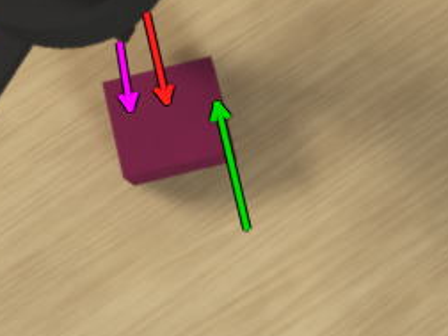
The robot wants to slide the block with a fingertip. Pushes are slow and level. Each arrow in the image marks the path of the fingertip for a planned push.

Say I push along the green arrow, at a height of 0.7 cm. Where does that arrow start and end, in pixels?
From [246, 228] to [217, 103]

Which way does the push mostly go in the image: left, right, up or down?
up

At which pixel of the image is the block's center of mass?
[171, 122]

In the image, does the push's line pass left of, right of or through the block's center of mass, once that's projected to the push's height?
Right of it

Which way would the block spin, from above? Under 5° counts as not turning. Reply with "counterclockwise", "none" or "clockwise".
counterclockwise
